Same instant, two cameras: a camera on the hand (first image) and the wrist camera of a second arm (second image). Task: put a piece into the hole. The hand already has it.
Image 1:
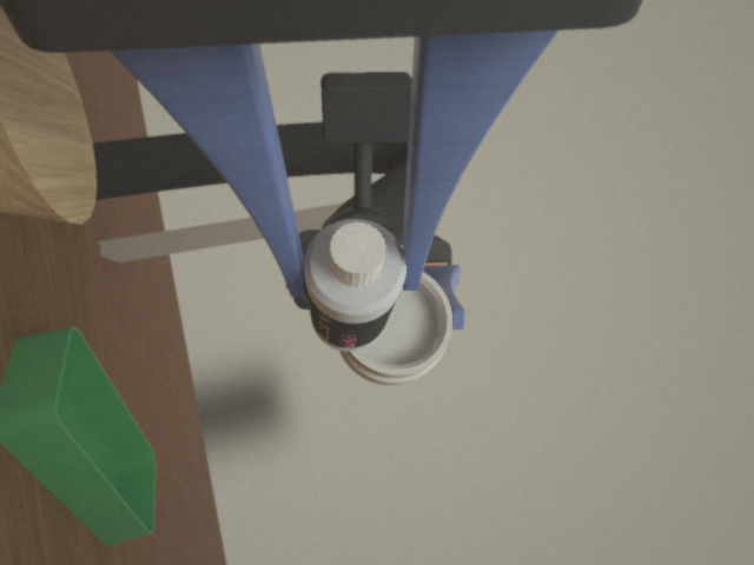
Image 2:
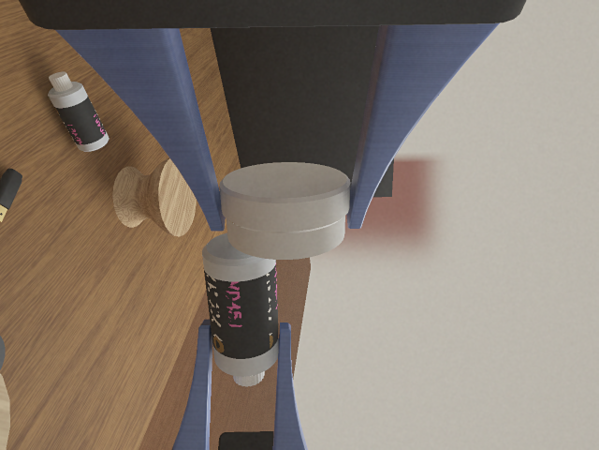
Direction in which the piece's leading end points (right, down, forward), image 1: [-0.08, 0.32, 0.94]
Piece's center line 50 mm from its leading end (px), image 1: [354, 274]
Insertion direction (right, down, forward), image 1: [-0.08, 0.32, 0.94]

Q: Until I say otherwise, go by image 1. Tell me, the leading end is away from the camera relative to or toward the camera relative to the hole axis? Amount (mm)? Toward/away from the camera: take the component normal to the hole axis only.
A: Toward, 6.8 mm

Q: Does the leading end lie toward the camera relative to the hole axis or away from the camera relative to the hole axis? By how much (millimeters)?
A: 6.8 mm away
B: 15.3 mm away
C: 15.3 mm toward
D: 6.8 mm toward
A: D
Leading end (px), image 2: [238, 244]
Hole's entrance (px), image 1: [396, 317]
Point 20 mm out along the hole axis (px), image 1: [402, 304]
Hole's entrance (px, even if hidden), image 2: [286, 232]
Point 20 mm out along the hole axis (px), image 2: [287, 273]
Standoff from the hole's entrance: 5.0 mm
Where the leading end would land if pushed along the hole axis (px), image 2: [237, 233]
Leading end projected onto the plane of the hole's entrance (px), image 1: [348, 318]
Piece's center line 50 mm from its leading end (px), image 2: [245, 338]
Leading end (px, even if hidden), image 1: [348, 315]

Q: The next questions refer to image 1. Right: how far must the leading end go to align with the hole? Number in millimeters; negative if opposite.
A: 19.4

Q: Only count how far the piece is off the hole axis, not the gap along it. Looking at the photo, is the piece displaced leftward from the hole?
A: Yes

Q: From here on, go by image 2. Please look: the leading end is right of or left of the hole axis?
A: Left
